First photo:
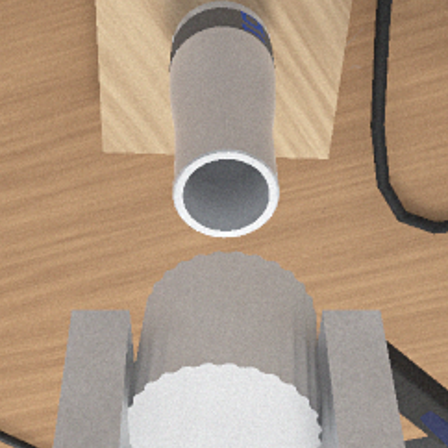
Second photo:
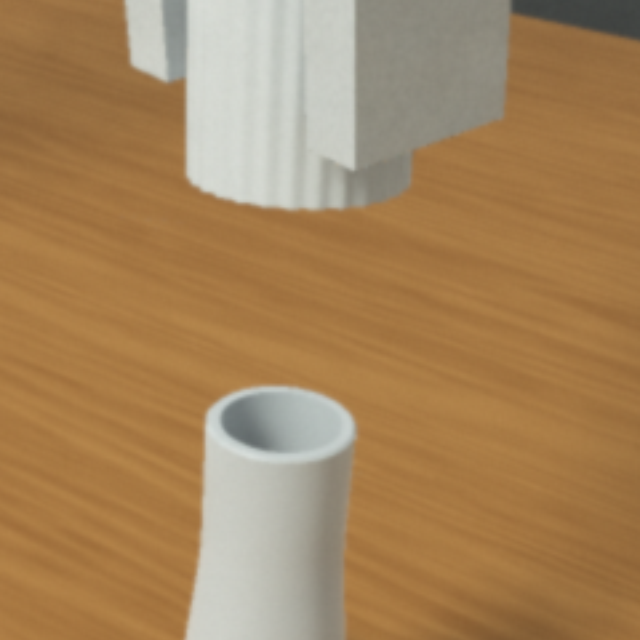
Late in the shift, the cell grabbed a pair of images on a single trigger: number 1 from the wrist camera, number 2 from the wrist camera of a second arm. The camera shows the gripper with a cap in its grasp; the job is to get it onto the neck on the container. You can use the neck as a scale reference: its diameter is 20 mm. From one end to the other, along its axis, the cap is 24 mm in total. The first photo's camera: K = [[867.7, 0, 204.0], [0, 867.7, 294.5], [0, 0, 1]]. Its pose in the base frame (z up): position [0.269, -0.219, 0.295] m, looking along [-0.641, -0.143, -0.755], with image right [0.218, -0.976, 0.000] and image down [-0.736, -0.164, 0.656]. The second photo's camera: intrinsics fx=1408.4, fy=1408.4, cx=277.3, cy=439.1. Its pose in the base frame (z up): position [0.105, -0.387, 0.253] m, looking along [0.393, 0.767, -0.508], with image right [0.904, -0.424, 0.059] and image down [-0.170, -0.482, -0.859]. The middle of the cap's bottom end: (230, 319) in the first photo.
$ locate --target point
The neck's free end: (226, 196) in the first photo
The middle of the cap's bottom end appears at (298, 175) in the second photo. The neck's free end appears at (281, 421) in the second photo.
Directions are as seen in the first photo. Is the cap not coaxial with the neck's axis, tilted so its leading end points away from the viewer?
Yes
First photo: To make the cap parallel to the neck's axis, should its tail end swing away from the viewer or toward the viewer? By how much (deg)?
1.7° away
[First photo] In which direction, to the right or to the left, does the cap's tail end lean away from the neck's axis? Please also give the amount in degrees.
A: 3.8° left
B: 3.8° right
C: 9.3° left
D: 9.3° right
A
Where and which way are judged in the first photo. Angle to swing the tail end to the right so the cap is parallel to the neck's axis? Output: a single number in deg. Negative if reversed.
3.8
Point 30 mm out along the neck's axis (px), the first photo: (229, 302)
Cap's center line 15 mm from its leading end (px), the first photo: (225, 387)
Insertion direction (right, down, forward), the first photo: [0.00, -0.66, 0.75]
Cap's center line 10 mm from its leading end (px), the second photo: (302, 92)
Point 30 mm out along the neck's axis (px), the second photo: (296, 207)
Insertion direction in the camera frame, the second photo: [-0.06, 0.86, 0.51]
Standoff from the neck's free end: 34 mm
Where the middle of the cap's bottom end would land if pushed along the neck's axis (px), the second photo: (281, 421)
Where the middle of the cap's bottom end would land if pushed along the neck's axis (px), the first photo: (226, 196)
